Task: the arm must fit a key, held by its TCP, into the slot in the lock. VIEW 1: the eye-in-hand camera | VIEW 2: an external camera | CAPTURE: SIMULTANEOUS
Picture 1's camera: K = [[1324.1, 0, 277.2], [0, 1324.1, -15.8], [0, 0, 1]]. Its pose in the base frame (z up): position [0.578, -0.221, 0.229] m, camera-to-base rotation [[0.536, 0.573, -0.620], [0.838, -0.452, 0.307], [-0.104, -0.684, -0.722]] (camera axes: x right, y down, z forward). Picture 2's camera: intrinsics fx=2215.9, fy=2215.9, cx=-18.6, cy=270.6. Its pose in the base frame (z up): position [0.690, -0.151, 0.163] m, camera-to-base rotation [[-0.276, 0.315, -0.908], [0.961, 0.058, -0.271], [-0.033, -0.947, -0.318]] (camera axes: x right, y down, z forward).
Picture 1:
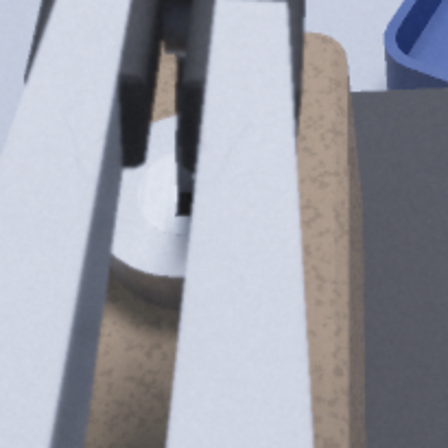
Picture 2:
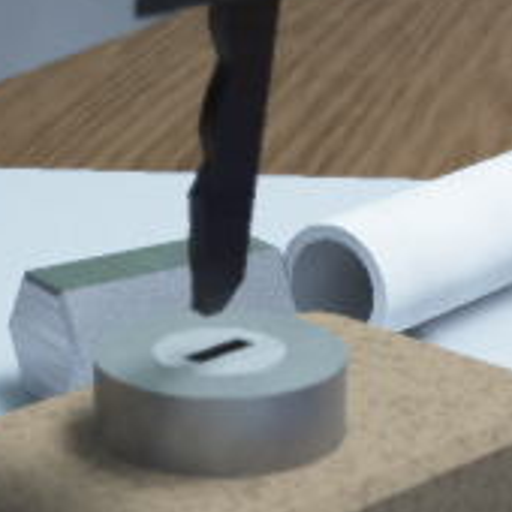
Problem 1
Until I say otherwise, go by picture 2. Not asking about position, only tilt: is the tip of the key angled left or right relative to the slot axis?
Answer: Left
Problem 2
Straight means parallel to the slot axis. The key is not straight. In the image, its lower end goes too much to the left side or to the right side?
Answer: left
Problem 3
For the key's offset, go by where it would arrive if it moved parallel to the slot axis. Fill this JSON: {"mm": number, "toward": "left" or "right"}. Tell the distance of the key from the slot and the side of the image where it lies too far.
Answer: {"mm": 1.3, "toward": "left"}
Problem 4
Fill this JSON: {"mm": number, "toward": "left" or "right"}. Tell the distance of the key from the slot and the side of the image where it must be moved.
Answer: {"mm": 1.3, "toward": "right"}
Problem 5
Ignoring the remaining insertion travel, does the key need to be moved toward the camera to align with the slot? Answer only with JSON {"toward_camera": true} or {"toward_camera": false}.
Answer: {"toward_camera": false}
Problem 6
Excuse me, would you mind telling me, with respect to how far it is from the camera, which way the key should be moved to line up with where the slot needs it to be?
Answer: Farther from the camera
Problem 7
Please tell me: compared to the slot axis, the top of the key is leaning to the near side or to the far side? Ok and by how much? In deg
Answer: 7° to the near side
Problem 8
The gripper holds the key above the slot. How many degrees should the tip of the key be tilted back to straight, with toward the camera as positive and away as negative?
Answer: +7°
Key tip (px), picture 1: [186, 184]
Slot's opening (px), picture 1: [187, 191]
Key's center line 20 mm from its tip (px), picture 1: [186, 90]
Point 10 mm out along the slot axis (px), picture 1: [175, 147]
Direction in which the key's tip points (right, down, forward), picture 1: [-0.06, 0.68, 0.73]
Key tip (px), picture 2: [206, 310]
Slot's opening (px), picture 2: [219, 350]
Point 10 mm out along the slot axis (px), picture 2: [219, 259]
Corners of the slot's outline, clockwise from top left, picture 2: [181, 357], [237, 337], [256, 344], [200, 364]
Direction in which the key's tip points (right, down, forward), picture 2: [-0.07, 0.90, 0.43]
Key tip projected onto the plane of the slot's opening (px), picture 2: [206, 359]
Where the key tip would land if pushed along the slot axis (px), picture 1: [192, 208]
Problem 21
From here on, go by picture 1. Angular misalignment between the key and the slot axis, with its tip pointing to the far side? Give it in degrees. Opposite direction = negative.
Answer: 3
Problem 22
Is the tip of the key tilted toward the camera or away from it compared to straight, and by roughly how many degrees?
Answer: Away from the camera, 3°
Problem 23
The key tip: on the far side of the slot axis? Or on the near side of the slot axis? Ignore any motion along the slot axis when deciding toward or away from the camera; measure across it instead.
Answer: Near side
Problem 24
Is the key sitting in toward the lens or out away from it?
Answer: in
